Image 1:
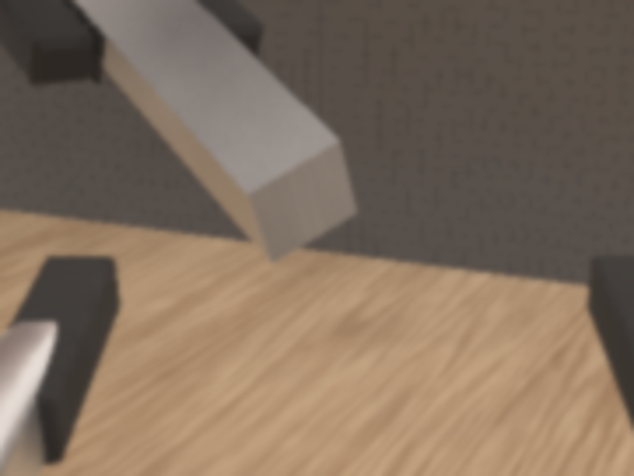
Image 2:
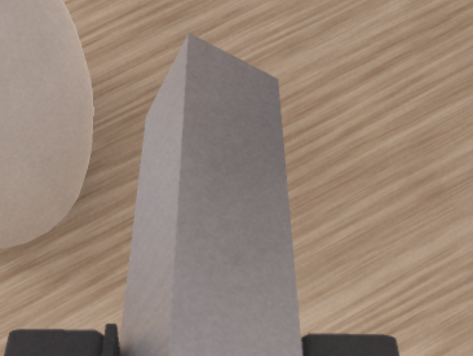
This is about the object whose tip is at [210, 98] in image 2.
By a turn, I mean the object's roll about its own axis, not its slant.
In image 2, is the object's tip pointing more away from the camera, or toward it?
Away
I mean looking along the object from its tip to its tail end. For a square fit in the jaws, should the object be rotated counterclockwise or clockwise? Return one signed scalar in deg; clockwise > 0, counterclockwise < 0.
+27
